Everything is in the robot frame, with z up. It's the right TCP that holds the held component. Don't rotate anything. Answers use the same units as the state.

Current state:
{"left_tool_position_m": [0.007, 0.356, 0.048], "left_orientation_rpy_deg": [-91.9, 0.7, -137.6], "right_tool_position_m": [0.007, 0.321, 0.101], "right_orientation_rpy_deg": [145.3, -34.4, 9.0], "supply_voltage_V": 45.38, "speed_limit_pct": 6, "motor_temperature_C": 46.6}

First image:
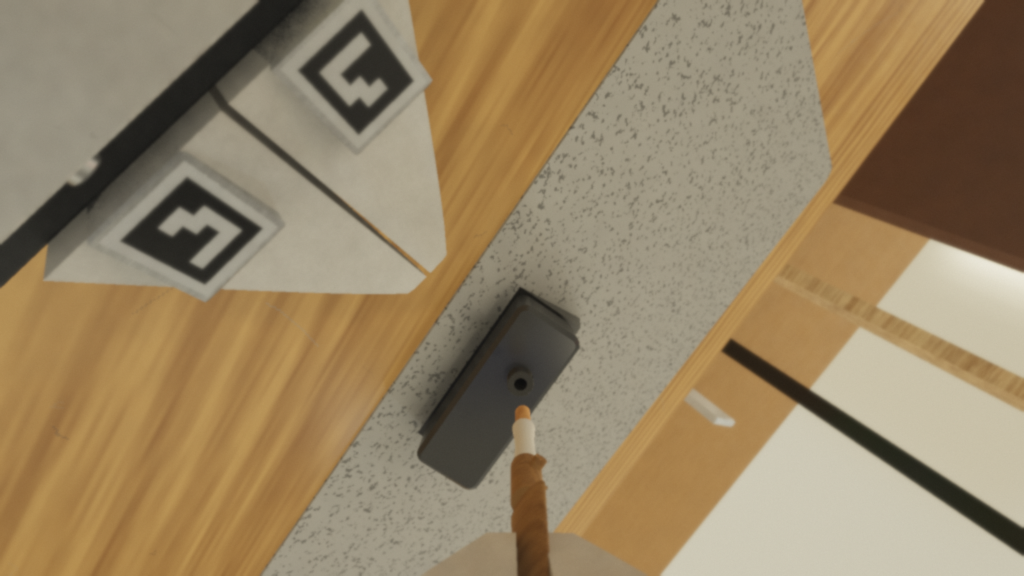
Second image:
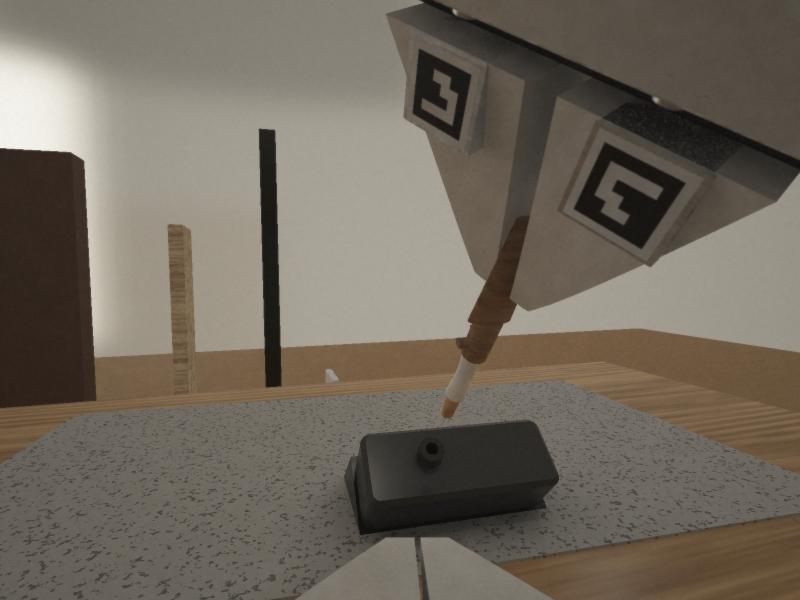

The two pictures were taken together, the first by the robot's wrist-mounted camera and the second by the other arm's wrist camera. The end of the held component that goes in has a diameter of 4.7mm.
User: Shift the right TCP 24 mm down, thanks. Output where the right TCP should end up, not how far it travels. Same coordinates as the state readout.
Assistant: [0.007, 0.321, 0.077]
